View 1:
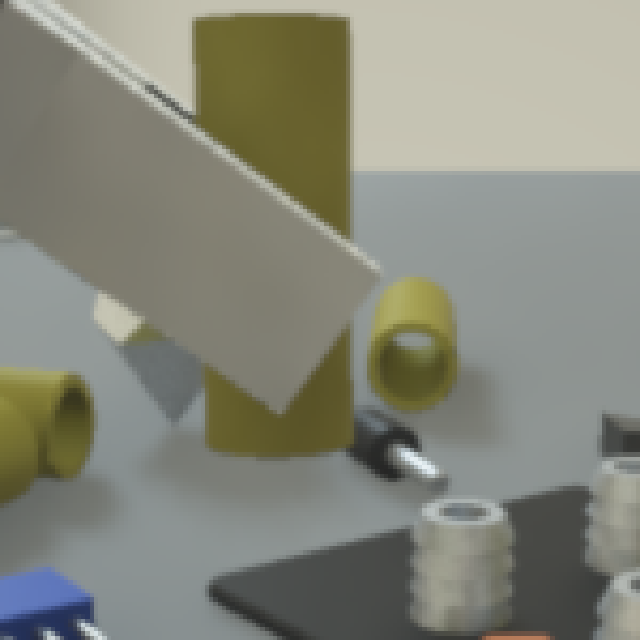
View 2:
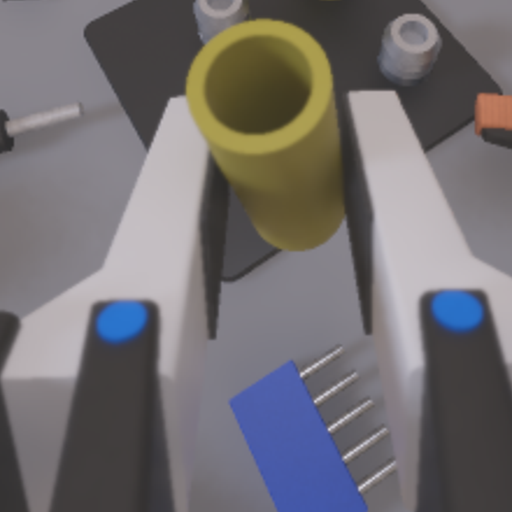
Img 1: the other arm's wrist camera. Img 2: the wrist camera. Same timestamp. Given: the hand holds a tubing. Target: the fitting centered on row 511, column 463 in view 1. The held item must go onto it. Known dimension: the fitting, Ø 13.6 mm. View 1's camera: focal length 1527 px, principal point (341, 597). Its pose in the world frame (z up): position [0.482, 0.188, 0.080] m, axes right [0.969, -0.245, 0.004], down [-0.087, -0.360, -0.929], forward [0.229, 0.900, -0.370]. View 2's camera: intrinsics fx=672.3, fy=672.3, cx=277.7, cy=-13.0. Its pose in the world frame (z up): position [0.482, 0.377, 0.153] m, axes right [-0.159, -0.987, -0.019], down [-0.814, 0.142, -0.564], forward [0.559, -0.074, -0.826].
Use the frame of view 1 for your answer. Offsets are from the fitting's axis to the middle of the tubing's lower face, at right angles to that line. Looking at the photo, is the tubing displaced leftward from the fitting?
Yes
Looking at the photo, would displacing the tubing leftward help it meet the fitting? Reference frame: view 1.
No
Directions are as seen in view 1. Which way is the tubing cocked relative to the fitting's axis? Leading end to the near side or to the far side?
Near side
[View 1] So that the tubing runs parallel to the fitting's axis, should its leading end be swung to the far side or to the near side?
Far side
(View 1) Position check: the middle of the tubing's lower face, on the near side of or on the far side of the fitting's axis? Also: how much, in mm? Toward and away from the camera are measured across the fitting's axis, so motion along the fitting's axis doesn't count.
Near side, 2.6 mm
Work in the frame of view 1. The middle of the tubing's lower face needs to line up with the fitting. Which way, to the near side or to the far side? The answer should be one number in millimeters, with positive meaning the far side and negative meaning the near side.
+2.6
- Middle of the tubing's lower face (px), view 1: (279, 444)
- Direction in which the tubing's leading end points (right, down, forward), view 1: [0.01, 0.96, 0.27]
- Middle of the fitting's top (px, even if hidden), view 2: (295, 104)
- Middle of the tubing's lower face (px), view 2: (297, 200)
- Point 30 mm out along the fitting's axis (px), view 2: (295, 35)
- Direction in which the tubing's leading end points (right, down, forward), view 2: [0.12, 0.56, 0.82]
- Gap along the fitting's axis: 9.5 mm
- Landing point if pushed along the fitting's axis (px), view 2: (297, 214)
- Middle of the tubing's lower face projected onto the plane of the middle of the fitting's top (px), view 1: (280, 516)
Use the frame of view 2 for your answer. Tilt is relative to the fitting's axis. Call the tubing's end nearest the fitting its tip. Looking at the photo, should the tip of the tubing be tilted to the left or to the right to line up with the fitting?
To the left.
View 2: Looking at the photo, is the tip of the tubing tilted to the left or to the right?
To the right.
